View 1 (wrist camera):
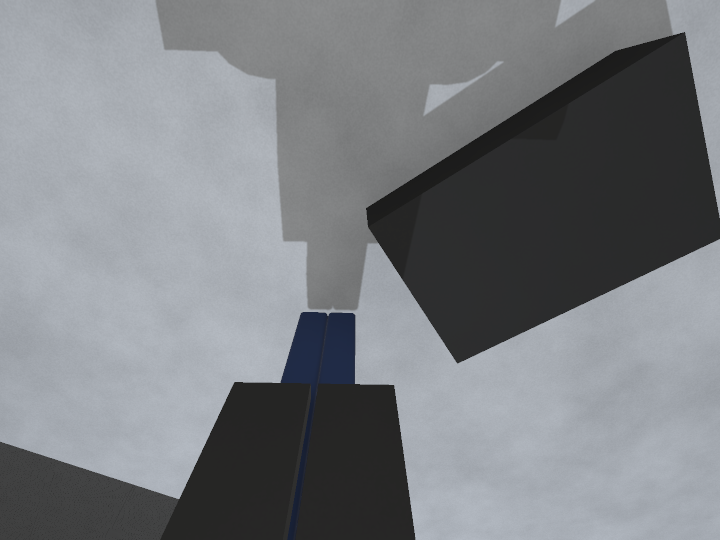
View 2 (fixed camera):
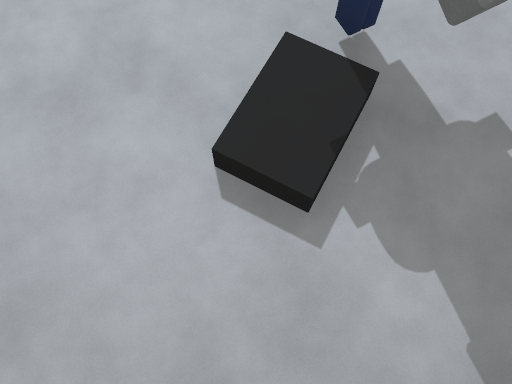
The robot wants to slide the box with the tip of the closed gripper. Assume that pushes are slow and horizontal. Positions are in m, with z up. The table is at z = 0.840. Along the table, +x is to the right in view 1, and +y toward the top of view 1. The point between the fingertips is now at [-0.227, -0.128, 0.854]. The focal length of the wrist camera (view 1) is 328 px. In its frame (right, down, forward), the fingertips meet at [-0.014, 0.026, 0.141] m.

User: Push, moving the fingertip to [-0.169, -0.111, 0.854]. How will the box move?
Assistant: It slides, and turns counterclockwise by about 15° (seen from above).
